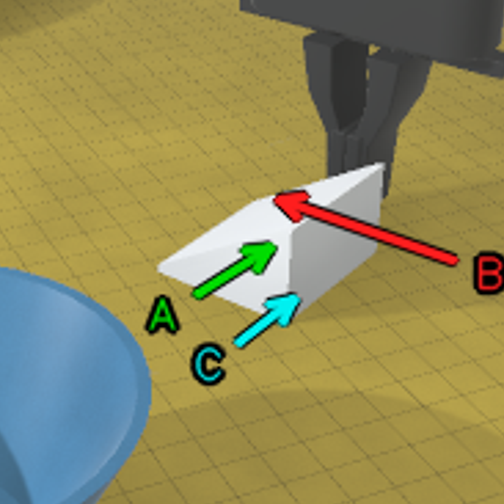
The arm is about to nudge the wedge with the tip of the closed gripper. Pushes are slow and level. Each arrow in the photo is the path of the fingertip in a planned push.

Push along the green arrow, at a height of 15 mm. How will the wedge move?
It slides along with almost no turn.

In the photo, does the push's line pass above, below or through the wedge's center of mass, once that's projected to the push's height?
Through it

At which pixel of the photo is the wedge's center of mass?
[288, 238]

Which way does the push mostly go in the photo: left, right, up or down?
right

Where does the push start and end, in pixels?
From [197, 294] to [269, 248]
